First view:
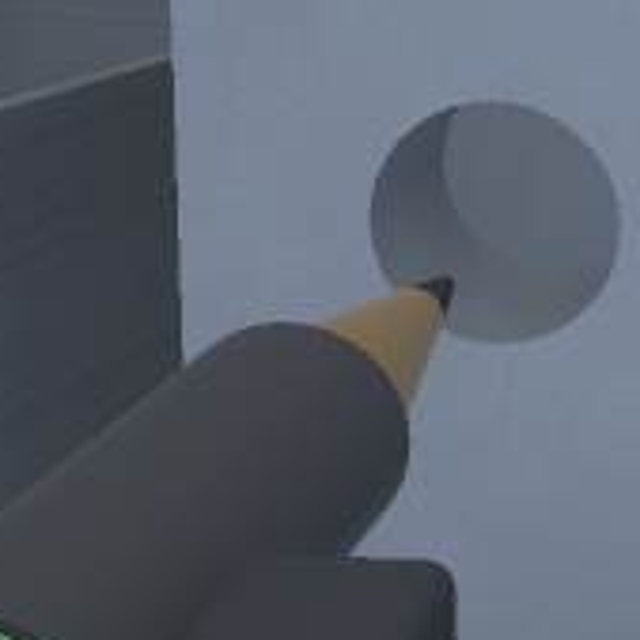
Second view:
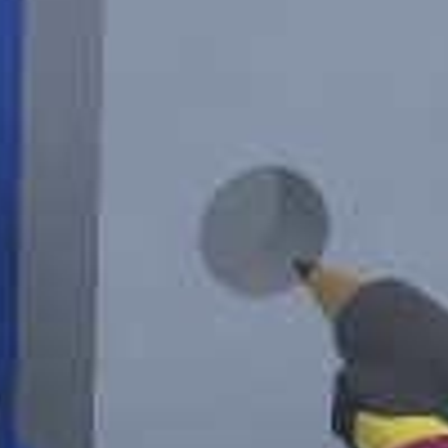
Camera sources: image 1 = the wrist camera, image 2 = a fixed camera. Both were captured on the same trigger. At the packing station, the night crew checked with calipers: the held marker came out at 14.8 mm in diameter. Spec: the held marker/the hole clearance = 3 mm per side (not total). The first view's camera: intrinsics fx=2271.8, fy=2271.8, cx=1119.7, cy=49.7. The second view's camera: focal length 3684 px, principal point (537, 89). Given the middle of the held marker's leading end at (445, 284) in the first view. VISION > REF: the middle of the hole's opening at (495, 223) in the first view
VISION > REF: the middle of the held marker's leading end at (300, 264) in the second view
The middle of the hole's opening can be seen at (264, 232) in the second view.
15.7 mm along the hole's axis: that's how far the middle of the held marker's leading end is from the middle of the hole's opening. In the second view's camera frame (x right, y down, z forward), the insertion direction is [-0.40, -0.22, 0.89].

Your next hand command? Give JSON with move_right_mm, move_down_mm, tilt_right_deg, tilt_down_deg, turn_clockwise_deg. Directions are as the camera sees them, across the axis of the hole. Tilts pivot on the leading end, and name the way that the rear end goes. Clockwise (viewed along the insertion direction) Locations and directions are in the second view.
{"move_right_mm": 0.0, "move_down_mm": -0.9, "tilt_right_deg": 0, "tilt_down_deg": 0, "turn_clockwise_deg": 0}
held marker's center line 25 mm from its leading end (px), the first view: (341, 386)
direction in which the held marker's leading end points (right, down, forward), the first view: [-0.02, -0.17, 0.99]
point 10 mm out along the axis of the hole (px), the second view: (286, 249)
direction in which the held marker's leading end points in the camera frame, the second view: [-0.39, -0.22, 0.89]
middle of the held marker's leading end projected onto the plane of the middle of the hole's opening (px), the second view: (265, 238)
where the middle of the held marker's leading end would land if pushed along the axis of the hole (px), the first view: (496, 234)
